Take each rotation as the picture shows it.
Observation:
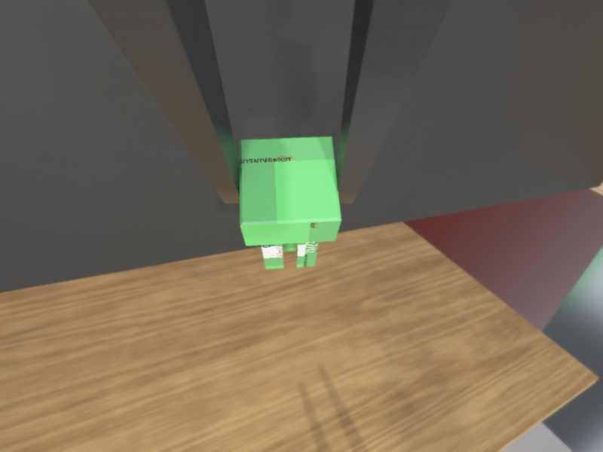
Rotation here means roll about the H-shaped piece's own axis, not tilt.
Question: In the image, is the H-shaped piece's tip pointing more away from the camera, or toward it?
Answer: Away
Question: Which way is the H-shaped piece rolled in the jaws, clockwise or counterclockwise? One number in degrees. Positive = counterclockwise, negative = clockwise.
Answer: 4
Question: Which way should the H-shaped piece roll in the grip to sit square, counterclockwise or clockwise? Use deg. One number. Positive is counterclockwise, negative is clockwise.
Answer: -4
